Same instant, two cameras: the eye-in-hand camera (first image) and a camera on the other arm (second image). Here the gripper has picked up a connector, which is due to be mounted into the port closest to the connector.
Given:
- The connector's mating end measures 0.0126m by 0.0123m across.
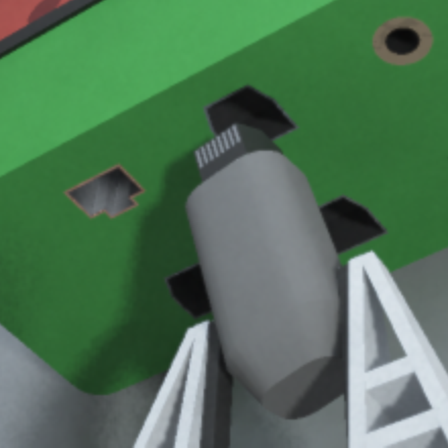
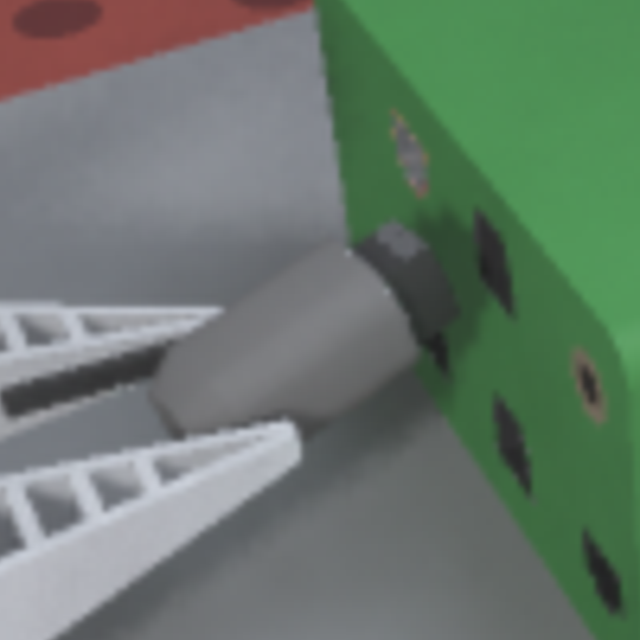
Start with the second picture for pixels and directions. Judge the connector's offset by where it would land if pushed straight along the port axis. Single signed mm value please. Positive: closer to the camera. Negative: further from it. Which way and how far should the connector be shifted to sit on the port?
-1
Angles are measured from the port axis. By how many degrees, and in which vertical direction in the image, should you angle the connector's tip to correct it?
18° down
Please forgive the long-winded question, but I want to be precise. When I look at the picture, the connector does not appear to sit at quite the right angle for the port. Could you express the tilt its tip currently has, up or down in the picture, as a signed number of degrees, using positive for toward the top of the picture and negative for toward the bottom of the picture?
+18°
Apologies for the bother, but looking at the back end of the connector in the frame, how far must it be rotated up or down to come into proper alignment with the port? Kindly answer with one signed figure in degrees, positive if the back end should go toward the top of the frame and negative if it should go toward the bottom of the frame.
+18°
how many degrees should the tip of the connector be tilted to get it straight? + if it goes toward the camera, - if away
+2°
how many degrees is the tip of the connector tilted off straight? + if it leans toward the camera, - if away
-2°
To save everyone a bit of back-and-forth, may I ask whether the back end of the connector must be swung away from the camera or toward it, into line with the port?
Away
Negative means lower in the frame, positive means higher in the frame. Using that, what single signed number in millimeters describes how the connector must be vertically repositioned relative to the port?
-2 mm
